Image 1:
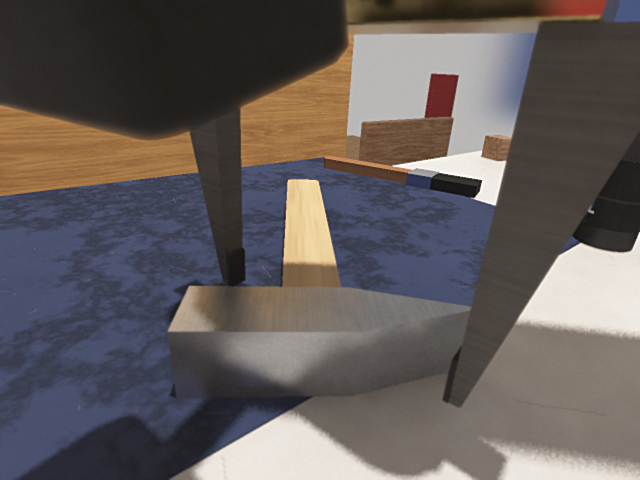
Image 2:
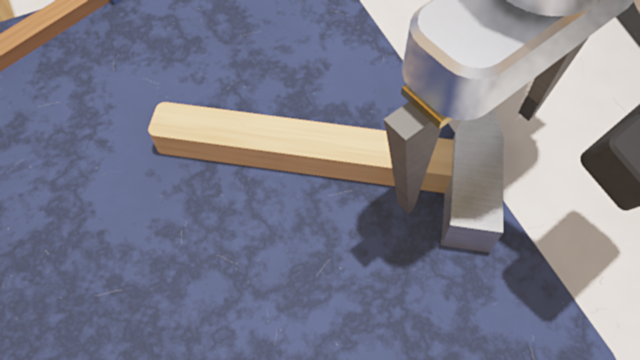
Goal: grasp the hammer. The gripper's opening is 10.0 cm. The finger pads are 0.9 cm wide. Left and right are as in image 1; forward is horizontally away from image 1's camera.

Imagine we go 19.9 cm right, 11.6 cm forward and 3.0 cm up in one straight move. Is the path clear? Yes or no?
No
